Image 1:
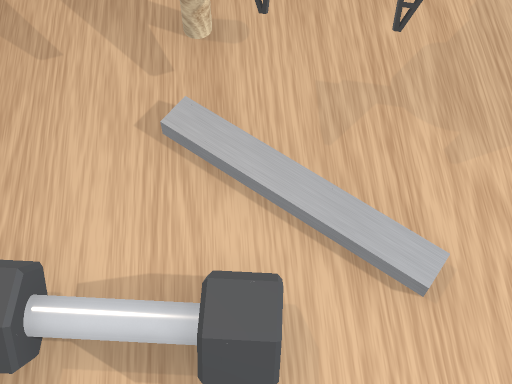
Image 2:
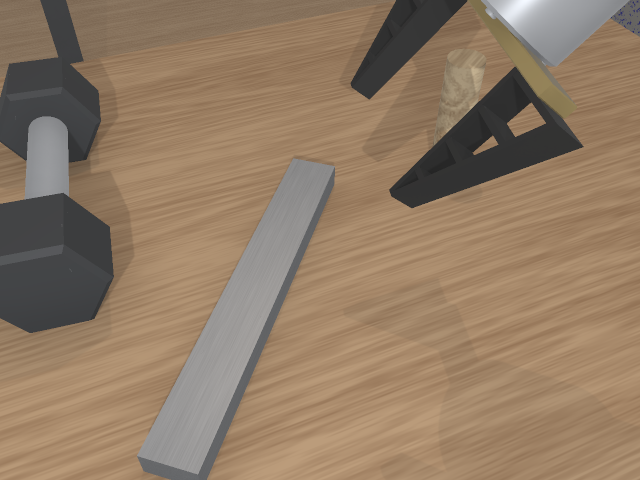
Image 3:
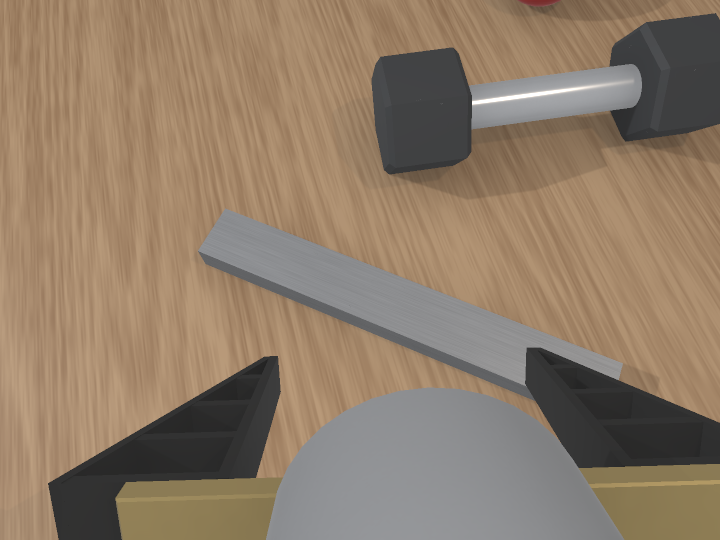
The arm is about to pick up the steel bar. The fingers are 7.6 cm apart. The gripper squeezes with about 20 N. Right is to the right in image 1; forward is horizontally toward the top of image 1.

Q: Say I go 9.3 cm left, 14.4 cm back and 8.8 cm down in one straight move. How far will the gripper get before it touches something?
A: About 16.4 cm
